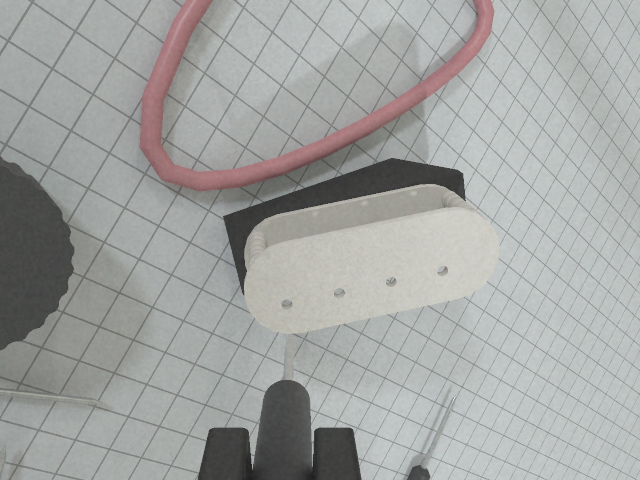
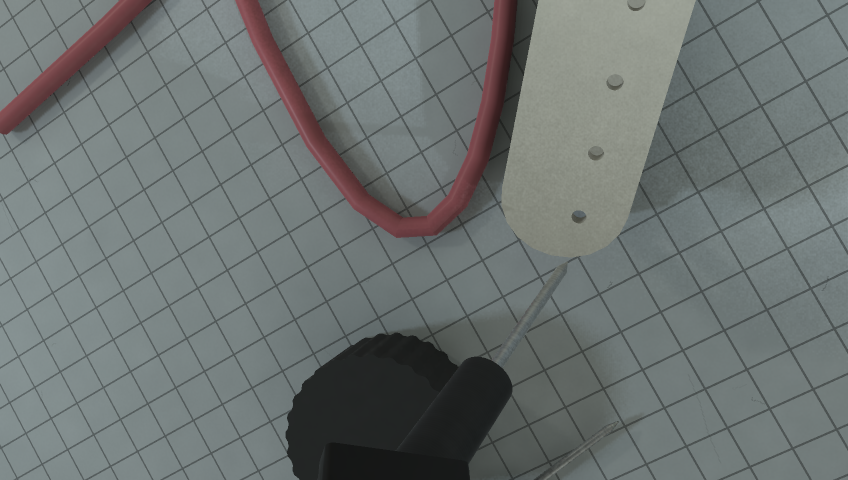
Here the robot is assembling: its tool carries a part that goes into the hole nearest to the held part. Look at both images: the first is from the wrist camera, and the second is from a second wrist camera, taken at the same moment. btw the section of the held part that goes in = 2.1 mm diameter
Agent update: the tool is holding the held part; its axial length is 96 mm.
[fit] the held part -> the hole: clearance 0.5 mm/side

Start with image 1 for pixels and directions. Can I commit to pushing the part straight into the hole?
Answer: No. Swing the part's tail end 3° right and 12° to the far side, pivoting on its leading end. Then guide it straight in.
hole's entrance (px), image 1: (286, 304)
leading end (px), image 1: (290, 337)
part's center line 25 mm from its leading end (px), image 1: (288, 376)
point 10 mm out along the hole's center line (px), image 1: (289, 321)
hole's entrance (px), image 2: (578, 216)
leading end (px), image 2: (567, 262)
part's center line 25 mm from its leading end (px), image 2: (517, 335)
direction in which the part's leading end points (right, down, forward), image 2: [0.48, -0.45, 0.75]
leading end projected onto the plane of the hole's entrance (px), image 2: (576, 217)
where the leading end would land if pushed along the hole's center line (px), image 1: (285, 303)

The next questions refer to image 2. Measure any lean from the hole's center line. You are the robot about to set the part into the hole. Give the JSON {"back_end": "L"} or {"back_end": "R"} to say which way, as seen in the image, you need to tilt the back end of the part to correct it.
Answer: {"back_end": "R"}

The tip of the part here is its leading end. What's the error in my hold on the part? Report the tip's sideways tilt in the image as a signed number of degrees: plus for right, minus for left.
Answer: 12°
